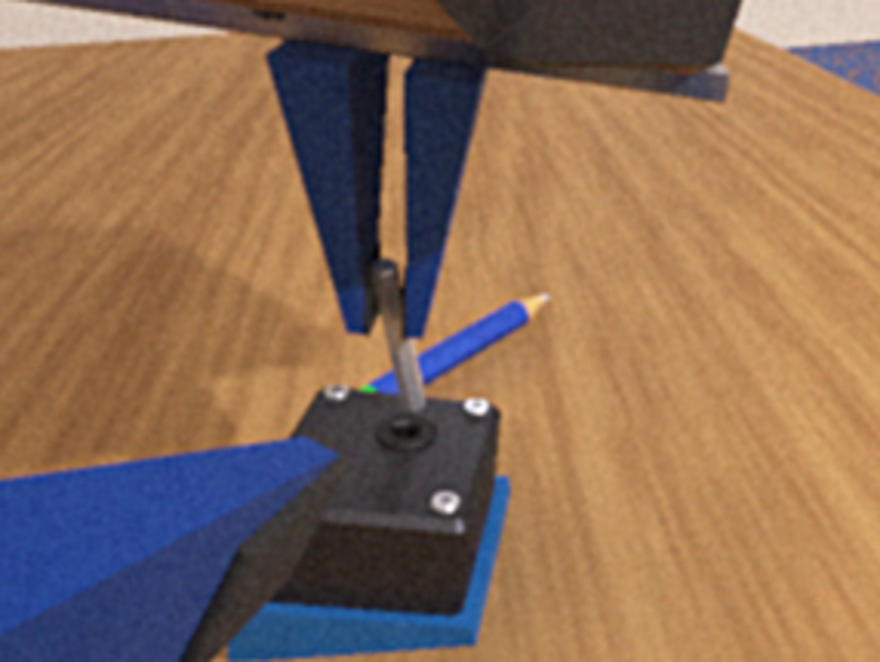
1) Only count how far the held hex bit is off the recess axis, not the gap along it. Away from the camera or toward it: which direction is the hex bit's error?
Away from the camera.
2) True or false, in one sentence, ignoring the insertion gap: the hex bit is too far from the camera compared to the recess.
True, it is too far from the camera.
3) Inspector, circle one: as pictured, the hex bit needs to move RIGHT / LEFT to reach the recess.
Left
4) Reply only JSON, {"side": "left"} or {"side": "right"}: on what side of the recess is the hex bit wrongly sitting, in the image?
{"side": "right"}
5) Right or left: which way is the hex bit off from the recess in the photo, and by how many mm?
Right, 1.5 mm
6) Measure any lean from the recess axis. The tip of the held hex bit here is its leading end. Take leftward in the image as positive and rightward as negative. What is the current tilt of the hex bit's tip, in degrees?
-9°
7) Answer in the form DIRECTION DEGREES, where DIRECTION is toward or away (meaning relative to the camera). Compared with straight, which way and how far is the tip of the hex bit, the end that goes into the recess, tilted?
away 18
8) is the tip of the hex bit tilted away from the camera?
yes
